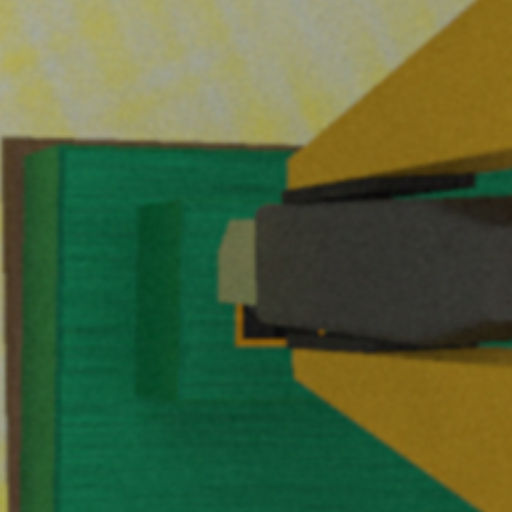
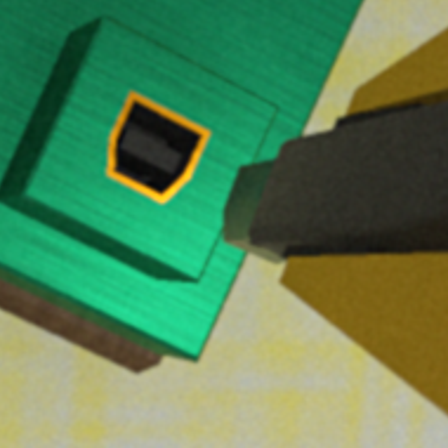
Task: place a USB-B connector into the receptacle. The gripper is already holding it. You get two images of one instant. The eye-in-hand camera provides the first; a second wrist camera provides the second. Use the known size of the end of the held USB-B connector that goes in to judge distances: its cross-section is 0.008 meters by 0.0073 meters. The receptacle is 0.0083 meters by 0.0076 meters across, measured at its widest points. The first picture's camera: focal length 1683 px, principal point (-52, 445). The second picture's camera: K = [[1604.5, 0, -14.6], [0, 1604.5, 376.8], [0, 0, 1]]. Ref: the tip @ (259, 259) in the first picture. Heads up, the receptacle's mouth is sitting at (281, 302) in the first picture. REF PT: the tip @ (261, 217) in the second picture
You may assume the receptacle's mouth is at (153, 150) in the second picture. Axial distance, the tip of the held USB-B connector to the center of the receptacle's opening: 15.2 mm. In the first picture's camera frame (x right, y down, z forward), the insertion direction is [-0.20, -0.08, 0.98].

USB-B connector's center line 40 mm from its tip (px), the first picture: (476, 269)
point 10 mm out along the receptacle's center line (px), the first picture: (322, 301)
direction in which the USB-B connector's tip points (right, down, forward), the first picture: [-0.19, -0.13, 0.97]
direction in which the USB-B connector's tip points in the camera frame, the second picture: [-0.22, -0.05, 0.97]
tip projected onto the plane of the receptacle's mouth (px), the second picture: (208, 219)
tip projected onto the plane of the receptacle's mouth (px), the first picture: (201, 263)
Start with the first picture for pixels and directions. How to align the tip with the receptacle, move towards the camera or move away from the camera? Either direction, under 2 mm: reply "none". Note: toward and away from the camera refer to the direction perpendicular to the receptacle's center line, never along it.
away
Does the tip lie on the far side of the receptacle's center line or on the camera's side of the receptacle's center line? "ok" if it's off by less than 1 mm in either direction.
camera's side
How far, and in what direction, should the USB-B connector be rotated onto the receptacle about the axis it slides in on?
3.3 degrees clockwise
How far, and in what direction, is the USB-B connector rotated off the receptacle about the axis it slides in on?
3.3 degrees counterclockwise
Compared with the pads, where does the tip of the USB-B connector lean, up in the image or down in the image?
up
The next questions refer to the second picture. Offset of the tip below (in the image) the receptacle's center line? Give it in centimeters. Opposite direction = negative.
0.8
